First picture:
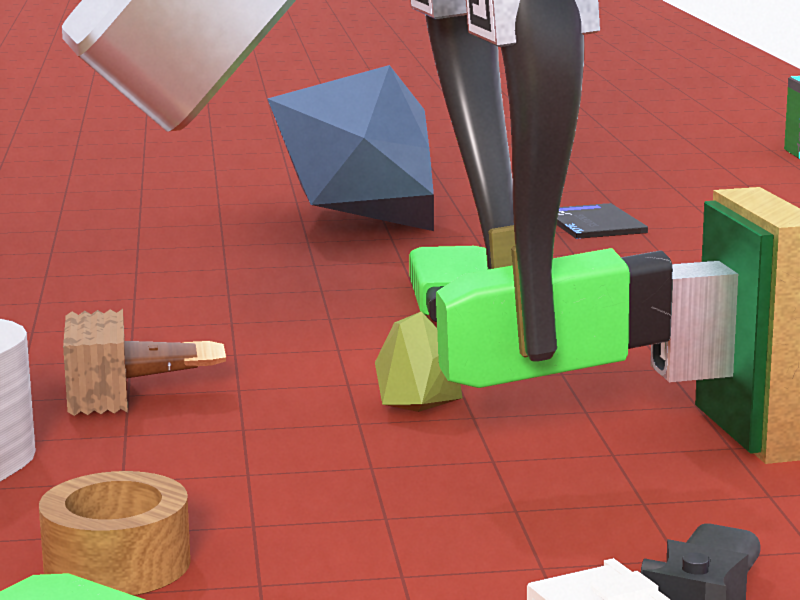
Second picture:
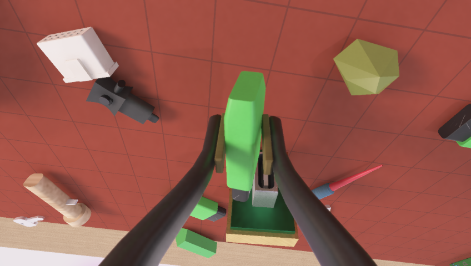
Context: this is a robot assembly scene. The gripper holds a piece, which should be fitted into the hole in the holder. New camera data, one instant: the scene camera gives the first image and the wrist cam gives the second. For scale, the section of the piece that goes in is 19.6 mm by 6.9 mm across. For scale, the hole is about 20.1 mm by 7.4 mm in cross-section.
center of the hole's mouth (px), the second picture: [265, 170]
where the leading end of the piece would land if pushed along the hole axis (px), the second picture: [243, 186]

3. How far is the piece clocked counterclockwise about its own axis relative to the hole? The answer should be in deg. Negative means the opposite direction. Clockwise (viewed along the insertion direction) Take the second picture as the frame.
-10

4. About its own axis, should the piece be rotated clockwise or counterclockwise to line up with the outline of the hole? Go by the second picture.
counterclockwise

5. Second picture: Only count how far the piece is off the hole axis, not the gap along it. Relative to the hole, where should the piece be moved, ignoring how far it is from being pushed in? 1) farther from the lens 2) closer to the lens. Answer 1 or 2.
1

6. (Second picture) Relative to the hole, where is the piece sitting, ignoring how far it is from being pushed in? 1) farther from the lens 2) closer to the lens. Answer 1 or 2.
2
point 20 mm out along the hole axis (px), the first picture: [571, 331]

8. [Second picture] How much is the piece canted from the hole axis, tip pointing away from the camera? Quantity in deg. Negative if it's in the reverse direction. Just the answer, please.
-5

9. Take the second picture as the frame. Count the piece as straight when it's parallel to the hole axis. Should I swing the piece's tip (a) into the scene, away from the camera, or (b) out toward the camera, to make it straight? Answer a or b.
a

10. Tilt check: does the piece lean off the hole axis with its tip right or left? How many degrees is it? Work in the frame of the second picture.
2° right

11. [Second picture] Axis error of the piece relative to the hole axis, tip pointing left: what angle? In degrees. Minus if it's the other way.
-2
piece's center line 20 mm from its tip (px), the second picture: [245, 150]
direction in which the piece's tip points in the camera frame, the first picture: [0.96, -0.17, 0.22]
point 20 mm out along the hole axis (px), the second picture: [271, 142]
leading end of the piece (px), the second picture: [243, 182]

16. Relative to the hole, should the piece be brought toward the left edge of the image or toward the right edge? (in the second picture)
It should be brought toward the right edge.

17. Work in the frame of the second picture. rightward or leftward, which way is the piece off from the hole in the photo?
leftward
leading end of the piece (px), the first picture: [665, 296]

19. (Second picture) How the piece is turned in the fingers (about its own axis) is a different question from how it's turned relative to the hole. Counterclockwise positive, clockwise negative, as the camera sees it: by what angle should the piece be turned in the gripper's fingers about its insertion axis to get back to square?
11°

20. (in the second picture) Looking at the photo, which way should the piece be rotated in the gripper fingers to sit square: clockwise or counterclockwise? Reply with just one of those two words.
counterclockwise
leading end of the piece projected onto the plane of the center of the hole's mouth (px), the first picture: [680, 294]
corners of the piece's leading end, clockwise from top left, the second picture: [241, 164], [255, 167], [247, 203], [230, 199]
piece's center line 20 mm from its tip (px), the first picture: [574, 312]
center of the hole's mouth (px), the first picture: [660, 323]

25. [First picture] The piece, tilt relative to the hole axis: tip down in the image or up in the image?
up

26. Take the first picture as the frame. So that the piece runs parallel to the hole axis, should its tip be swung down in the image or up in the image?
down

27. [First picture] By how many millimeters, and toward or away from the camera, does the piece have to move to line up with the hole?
13 mm away from the camera.
